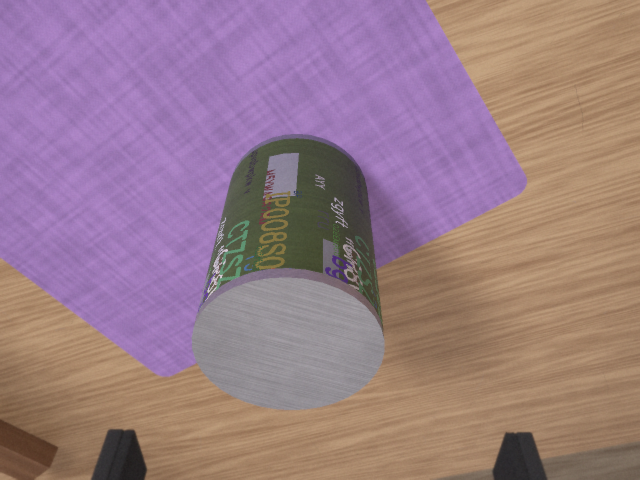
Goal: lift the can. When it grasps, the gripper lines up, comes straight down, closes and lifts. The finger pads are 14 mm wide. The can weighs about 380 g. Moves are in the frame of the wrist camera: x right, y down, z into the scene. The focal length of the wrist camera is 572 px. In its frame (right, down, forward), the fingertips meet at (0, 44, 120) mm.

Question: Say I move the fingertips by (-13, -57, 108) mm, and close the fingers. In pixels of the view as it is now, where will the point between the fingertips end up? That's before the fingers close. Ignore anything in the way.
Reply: (286, 209)

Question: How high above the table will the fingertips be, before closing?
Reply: 71 mm

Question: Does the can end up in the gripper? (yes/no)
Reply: no

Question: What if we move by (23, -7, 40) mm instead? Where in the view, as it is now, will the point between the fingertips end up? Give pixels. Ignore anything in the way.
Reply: (401, 372)

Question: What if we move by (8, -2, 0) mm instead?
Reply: (355, 439)
